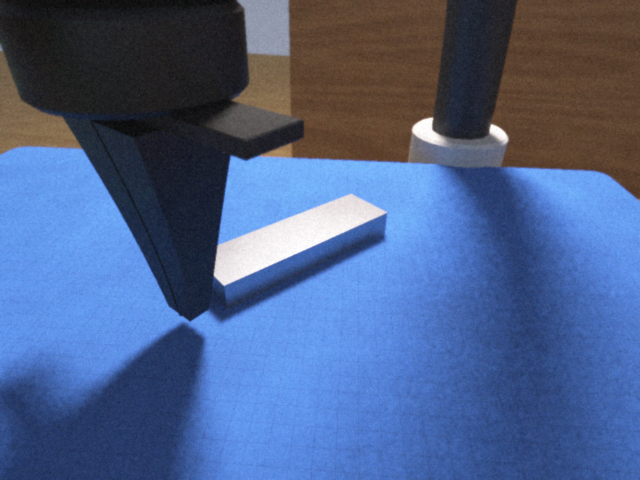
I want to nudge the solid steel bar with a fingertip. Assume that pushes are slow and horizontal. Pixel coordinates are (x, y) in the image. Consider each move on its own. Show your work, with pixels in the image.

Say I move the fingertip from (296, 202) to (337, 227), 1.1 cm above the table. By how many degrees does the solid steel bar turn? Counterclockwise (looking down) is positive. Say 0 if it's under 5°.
Center of mass: (298, 243)
Looking along the push, its line passes 2.7 cm left of the center of mass.
Pushing on the left turns it clockwise.
Answer: -28

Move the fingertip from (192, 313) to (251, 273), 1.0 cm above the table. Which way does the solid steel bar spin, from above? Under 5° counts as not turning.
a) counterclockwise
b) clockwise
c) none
Center of mass: (298, 243)
Looking along the push, its line passes 0.1 cm right of the center of mass.
That leaves almost no lever to turn it.
Answer: c

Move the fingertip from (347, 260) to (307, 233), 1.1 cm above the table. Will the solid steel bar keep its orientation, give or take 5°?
Center of mass: (298, 243)
Looking along the push, its line passes 0.8 cm right of the center of mass.
Pushing on the right turns it counterclockwise.
Answer: No.

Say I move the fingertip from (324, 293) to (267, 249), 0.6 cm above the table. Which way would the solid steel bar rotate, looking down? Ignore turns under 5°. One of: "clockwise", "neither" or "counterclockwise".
Center of mass: (298, 243)
Looking along the push, its line passes 1.7 cm left of the center of mass.
Pushing on the left turns it clockwise.
Answer: clockwise

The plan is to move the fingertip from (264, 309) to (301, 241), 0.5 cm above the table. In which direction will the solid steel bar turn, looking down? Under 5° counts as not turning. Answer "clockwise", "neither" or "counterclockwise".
Center of mass: (298, 243)
The line of the push goes through the center of mass.
The fingertip meets that side 54° from head-on, so it slides along it, and the force ends up left of the center of mass.
That turns it clockwise.
Answer: clockwise

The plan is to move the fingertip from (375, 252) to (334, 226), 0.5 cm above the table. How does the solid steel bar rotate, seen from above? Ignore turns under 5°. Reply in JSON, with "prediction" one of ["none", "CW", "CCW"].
Center of mass: (298, 243)
Looking along the push, its line passes 3.4 cm right of the center of mass.
Pushing on the right turns it counterclockwise.
Answer: {"prediction": "CCW"}
